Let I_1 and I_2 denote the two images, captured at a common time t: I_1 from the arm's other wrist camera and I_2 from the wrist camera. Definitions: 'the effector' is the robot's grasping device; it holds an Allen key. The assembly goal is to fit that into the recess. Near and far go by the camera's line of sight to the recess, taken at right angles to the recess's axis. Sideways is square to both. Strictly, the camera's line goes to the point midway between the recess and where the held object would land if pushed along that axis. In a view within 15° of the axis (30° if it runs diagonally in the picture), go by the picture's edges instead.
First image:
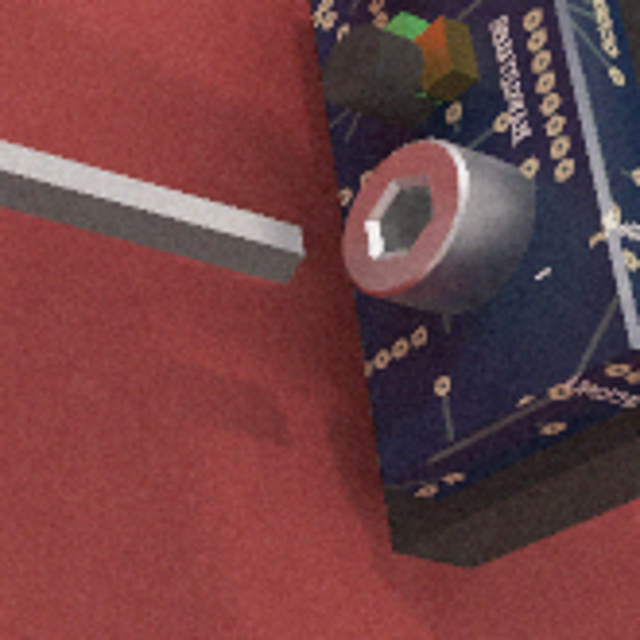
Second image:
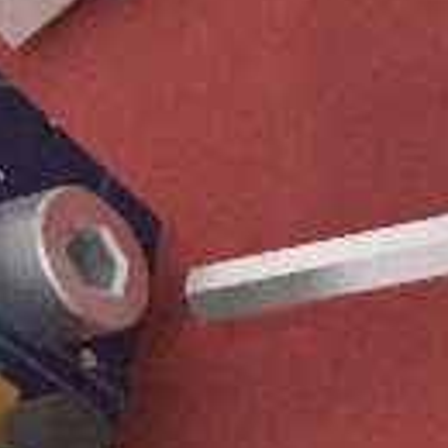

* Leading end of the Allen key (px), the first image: (285, 257)
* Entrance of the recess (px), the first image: (399, 217)
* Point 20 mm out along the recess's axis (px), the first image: (211, 157)
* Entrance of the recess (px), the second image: (97, 258)
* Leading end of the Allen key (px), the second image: (201, 298)
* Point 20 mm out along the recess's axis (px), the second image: (272, 211)
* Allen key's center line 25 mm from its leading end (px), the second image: (423, 253)
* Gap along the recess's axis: 5.0 mm
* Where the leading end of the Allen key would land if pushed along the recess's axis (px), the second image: (161, 308)
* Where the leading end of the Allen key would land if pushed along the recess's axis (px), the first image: (329, 270)
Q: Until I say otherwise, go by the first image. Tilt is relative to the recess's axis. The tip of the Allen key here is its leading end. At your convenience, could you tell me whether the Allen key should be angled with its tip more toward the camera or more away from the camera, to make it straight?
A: Away
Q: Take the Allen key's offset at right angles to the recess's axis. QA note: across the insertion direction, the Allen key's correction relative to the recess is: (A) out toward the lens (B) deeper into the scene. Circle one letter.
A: A
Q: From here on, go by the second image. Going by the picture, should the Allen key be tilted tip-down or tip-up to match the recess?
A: tip-down
